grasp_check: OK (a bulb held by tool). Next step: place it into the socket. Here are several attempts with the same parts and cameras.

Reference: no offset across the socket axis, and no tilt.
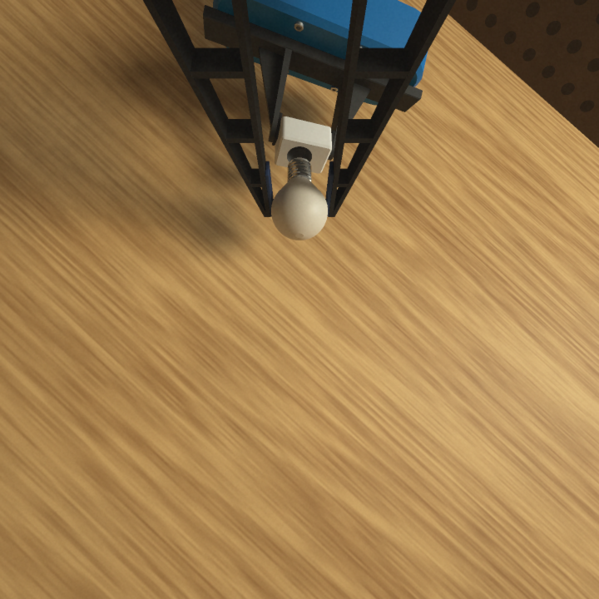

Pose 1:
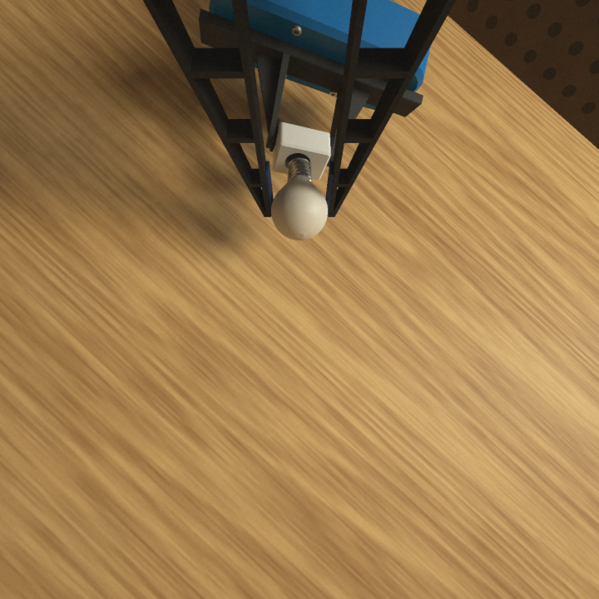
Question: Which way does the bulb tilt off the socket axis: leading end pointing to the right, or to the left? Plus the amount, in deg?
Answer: 0.0°
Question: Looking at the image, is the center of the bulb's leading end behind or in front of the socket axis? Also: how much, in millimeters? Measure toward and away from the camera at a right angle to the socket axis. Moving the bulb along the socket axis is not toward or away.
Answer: behind, 1 mm
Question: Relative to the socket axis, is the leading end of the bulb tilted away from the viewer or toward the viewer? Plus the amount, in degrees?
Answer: 0.0°
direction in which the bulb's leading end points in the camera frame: [0.00, -0.93, 0.37]

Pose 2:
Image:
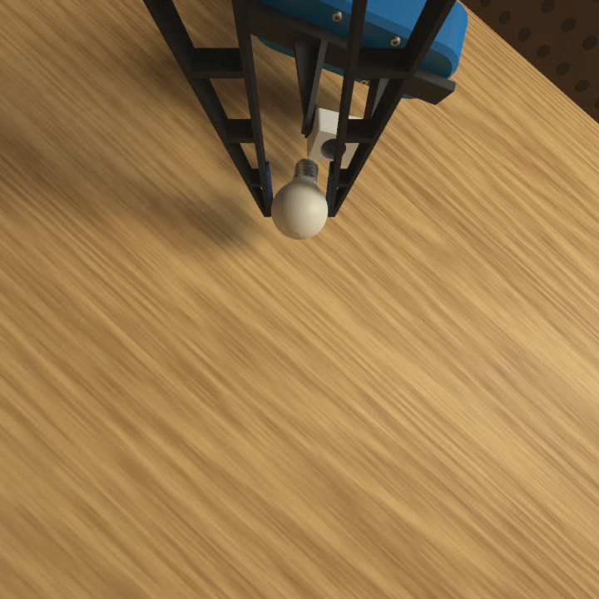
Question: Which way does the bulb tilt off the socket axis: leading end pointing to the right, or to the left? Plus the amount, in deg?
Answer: right, 7.7°
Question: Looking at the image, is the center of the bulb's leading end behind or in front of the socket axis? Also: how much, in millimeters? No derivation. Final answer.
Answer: behind, 3 mm
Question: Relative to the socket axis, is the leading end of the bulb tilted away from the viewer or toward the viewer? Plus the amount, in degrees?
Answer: away, 2.5°
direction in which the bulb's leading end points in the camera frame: [0.14, -0.91, 0.40]

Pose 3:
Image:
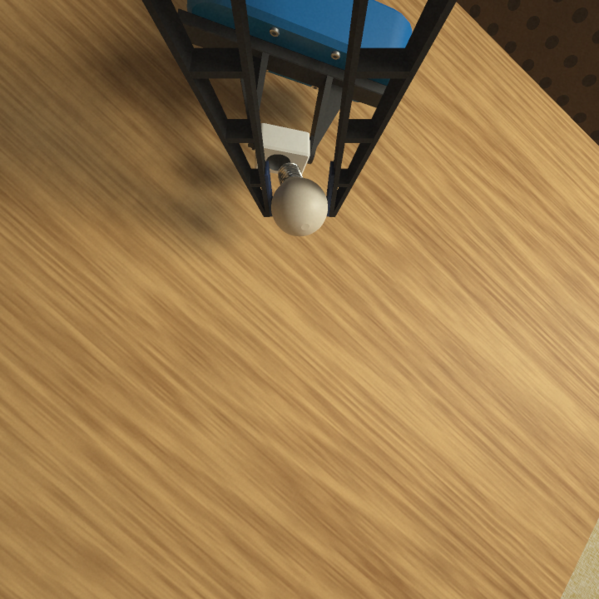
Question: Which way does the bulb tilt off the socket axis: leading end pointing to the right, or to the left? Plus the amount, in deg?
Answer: left, 10.4°
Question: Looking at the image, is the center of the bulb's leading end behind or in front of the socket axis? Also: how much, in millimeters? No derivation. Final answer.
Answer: 0 mm
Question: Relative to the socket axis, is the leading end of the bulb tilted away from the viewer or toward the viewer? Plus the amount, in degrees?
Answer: away, 18.7°
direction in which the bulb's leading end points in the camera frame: [-0.20, -0.81, 0.55]

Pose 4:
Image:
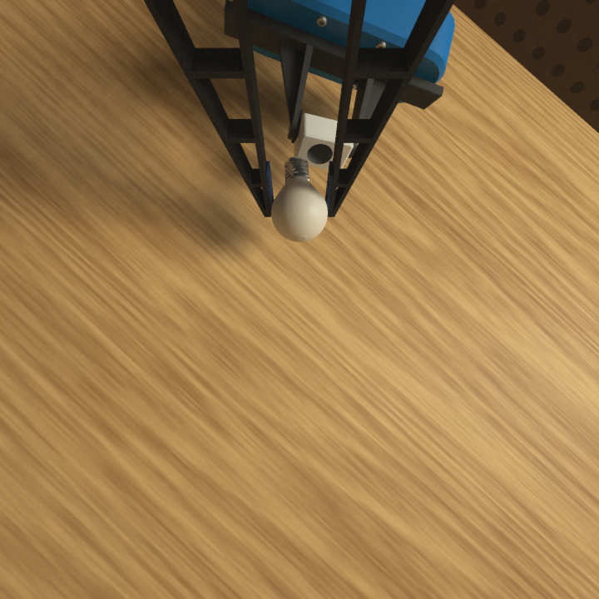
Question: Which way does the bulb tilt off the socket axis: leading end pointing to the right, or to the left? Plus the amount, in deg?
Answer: left, 3.1°
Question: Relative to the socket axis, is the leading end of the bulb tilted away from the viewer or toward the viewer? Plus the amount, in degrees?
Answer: toward, 5.4°
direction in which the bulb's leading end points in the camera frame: [-0.06, -0.96, 0.29]

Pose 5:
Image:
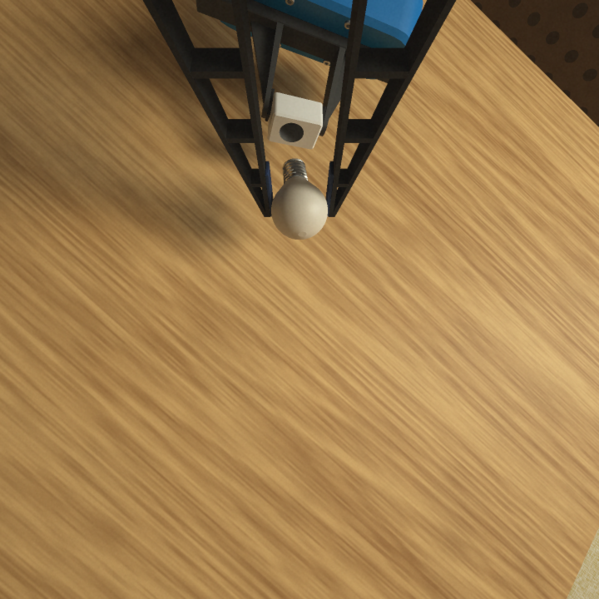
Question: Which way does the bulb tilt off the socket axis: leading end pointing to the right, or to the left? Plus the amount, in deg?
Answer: left, 5.5°
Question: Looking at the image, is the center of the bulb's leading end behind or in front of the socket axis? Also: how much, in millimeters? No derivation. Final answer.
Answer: in front, 1 mm
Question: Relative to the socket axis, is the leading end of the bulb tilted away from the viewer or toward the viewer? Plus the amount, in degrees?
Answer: away, 6.7°
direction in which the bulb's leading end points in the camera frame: [-0.10, -0.91, 0.41]

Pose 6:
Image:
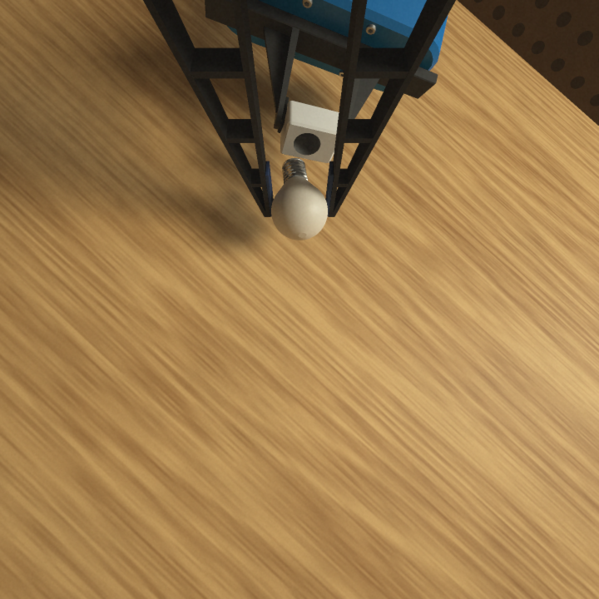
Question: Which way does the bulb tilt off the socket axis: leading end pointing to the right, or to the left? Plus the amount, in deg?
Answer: left, 6.0°
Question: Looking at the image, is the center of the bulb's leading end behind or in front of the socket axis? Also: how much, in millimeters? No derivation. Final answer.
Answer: behind, 12 mm
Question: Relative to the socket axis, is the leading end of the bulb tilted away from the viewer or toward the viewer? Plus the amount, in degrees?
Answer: away, 0.2°
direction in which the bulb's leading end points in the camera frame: [-0.10, -0.92, 0.38]

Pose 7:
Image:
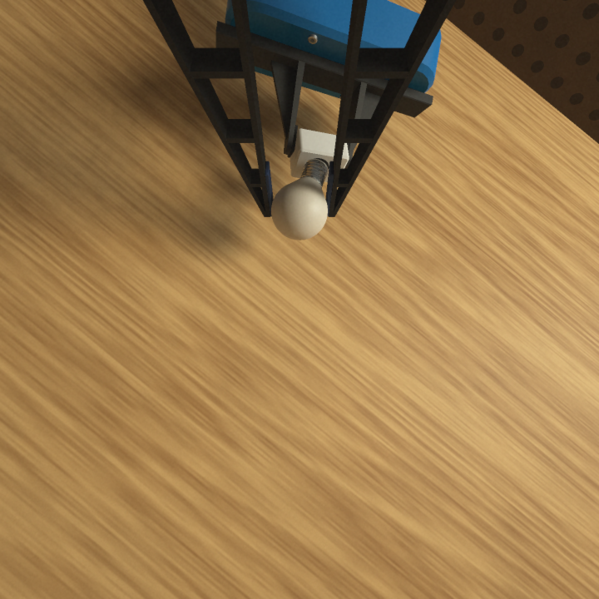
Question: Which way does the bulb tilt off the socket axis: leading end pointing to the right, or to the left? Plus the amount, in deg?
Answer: right, 21.7°
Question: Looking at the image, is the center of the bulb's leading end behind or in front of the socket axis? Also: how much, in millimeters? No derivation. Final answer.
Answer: in front, 3 mm
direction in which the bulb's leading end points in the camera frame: [0.32, -0.88, 0.34]
